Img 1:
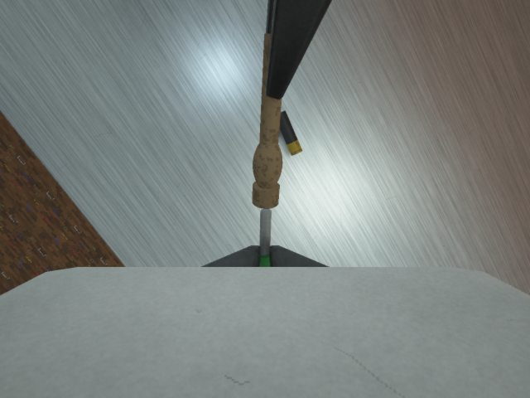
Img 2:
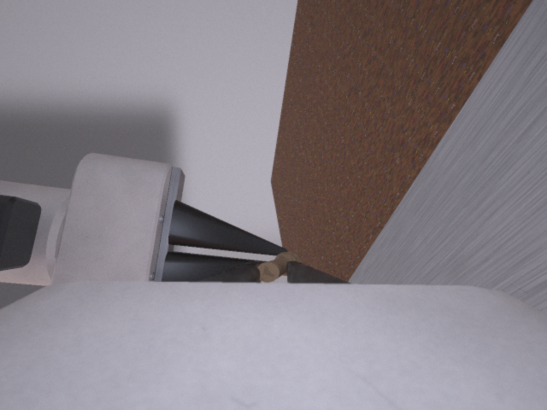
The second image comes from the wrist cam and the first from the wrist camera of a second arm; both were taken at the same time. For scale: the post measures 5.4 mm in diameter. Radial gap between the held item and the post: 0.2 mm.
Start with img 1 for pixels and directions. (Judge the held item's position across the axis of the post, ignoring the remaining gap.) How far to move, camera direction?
1 mm away from the camera.
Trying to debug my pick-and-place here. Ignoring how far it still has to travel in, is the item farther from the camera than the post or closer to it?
Closer
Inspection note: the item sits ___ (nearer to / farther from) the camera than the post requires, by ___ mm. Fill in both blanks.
Nearer to, 1 mm
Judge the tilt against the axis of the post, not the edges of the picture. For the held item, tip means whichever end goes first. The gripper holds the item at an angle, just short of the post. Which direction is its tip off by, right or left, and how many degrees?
Left, 2 degrees
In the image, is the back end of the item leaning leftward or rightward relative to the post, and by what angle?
Rightward, 2°
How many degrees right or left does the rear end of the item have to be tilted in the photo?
2° left.
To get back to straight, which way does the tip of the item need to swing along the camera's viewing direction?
Toward the camera
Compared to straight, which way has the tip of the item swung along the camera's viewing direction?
Away from the camera
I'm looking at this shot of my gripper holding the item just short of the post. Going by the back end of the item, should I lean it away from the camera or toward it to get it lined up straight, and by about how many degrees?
Away from the camera, 11°
